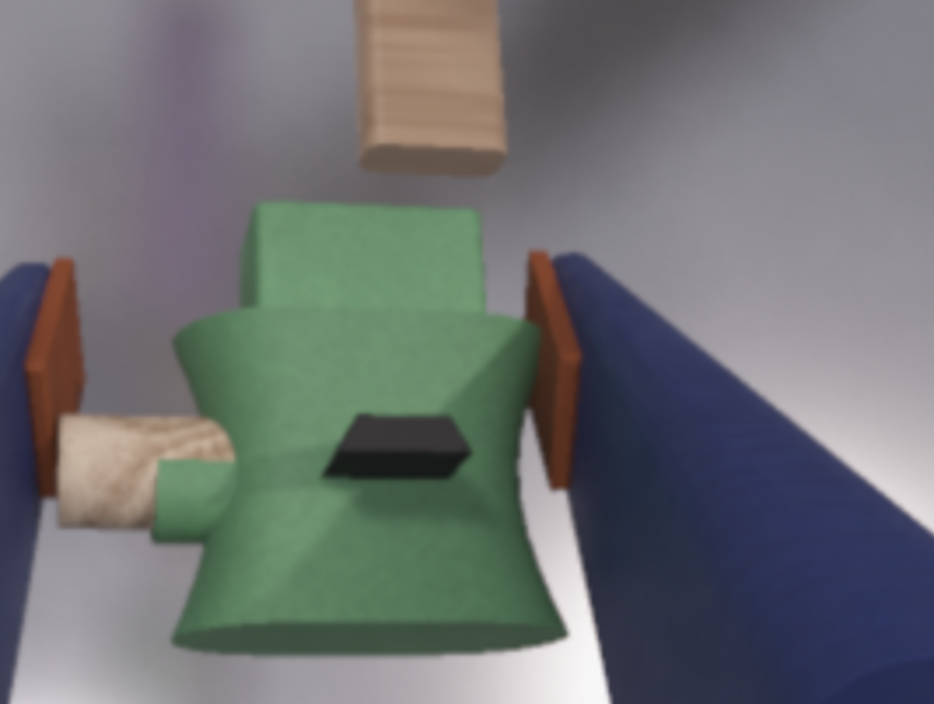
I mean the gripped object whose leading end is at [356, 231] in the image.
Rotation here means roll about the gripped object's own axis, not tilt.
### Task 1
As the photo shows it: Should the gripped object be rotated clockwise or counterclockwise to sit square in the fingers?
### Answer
counterclockwise

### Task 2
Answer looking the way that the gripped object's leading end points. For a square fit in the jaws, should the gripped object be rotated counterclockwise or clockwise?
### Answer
counterclockwise
